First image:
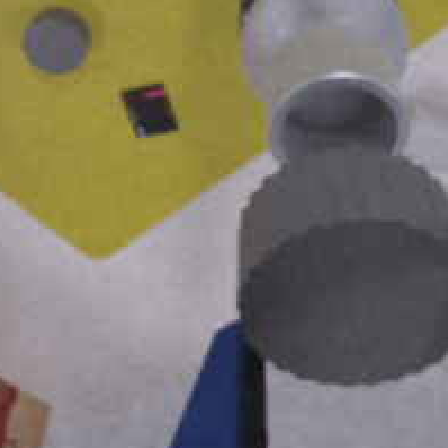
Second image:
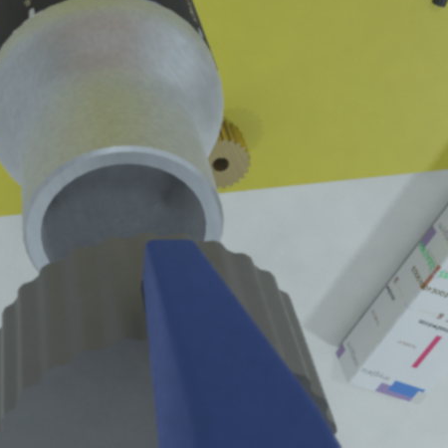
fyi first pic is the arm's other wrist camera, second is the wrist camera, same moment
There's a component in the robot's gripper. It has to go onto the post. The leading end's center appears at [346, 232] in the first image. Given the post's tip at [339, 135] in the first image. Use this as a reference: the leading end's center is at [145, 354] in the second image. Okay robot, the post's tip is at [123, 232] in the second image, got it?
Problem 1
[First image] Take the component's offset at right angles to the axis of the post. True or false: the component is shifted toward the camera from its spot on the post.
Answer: False
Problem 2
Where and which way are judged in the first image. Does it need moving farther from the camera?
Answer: No.
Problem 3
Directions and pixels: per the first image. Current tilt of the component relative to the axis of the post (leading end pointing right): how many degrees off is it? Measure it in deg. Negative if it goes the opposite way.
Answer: 0
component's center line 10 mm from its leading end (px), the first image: [354, 286]
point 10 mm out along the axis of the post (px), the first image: [345, 173]
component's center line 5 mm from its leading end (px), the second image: [151, 390]
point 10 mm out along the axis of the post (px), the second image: [132, 286]
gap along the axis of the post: 22 mm
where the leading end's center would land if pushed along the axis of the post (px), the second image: [123, 222]
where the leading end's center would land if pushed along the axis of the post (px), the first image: [331, 139]
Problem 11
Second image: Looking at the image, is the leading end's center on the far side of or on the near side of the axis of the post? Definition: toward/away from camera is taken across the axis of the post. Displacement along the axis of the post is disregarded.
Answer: near side
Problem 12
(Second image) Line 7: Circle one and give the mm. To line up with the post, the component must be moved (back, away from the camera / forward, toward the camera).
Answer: Back, away from the camera, 2 mm
